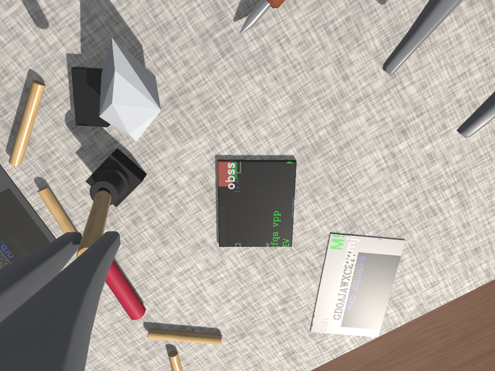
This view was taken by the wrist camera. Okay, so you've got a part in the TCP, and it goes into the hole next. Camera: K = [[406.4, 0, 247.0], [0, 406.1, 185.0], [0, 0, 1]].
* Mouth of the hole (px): (103, 193)
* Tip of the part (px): (103, 197)
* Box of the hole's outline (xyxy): [96, 187, 110, 200]
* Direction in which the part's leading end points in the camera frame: [-0.23, -0.34, 0.91]
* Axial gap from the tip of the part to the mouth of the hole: 39 mm
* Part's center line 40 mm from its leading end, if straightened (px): (70, 237)
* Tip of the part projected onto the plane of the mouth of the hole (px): (124, 171)

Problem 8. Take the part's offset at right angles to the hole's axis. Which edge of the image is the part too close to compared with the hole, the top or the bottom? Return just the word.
top

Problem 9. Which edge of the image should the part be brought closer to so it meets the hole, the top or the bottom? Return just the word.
bottom

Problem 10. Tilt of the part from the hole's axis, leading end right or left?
Left

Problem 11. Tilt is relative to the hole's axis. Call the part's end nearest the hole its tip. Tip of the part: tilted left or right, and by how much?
Left by 12°
